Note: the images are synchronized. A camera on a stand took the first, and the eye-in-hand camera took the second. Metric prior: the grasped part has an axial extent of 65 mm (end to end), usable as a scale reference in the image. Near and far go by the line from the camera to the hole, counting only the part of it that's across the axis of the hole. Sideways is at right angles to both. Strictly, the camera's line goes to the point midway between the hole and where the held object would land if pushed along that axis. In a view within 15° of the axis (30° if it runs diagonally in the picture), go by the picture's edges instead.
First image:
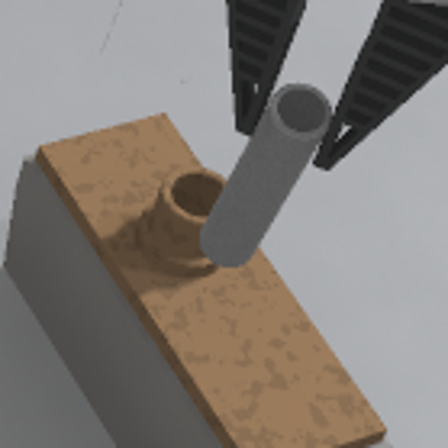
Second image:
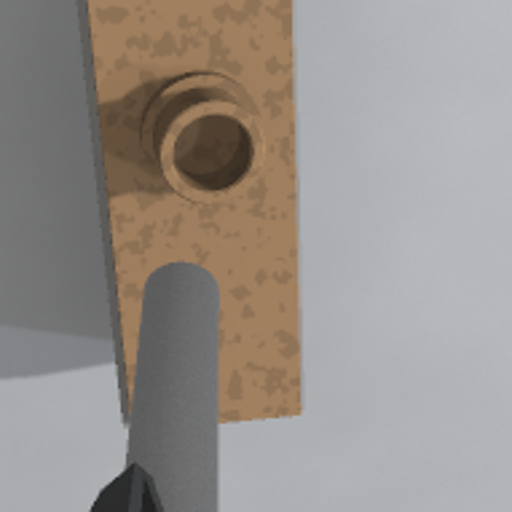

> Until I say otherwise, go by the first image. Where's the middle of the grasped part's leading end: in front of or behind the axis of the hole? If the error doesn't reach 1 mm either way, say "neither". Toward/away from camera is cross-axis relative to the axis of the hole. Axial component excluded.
In front
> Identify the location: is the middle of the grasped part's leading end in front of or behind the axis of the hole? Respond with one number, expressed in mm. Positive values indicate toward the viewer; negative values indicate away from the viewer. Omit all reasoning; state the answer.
20.2
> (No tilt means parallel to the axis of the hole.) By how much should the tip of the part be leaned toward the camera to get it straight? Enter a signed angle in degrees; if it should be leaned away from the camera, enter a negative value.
16°
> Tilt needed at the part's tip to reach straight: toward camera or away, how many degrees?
Toward, 16°
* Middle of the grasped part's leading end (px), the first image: (227, 241)
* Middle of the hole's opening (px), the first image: (199, 194)
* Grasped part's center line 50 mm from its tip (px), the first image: (282, 143)
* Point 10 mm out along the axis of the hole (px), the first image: (210, 165)
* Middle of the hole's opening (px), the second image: (212, 154)
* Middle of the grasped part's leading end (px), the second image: (181, 292)
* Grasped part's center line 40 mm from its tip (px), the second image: (171, 460)
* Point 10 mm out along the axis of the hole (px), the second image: (220, 170)
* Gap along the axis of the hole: 9.6 mm
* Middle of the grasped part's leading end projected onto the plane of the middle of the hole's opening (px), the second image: (175, 272)
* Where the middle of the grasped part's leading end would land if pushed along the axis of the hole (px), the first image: (216, 268)
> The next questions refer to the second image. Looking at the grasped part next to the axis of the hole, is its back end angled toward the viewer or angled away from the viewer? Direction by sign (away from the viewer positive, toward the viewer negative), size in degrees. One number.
10
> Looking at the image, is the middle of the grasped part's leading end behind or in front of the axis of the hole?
Behind
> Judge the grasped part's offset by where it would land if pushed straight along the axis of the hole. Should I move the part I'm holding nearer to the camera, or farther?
I should move it nearer.
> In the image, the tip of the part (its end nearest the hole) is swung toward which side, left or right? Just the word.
right
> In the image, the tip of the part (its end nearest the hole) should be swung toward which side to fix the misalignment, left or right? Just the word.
left
